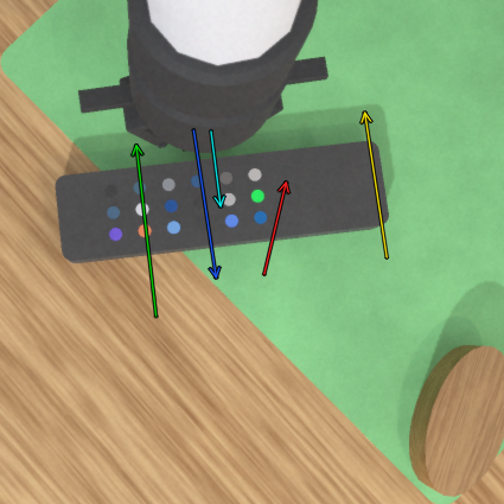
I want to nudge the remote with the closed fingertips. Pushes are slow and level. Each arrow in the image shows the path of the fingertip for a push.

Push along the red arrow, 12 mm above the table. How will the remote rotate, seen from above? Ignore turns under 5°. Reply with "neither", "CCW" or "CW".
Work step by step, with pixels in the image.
The push goes from [264, 274] to [286, 182].
In the image, it goes mostly up.
The center of mass is at [220, 202].
The push's line passes right of the center of mass.
Pushing up, right of the center of mass, turns it counterclockwise.
Answer: CCW
